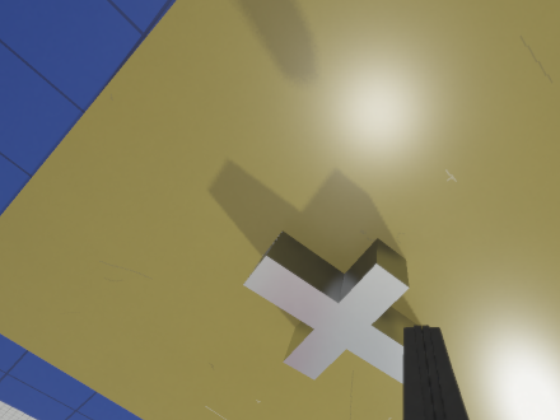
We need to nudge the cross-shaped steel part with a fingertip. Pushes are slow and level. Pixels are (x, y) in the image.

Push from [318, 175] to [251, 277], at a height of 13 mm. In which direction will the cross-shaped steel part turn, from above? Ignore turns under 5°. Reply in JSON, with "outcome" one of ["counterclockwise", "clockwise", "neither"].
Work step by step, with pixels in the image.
In the image, it goes mostly down.
The center of mass is at [345, 310].
The push's line passes left of the center of mass.
Pushing down, left of the center of mass, turns it counterclockwise.
Answer: {"outcome": "counterclockwise"}
